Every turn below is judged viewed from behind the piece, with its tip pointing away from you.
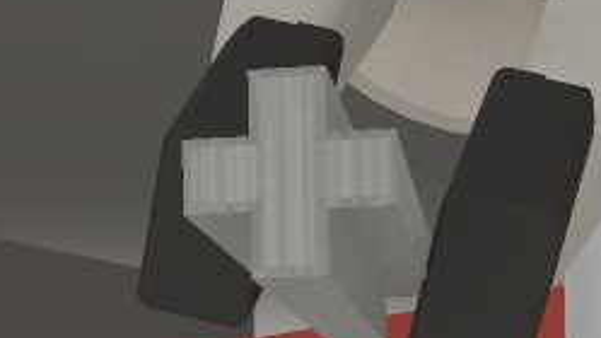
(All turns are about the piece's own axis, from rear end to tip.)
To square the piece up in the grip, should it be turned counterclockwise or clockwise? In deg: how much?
16° counterclockwise
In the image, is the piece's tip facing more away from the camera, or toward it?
Toward
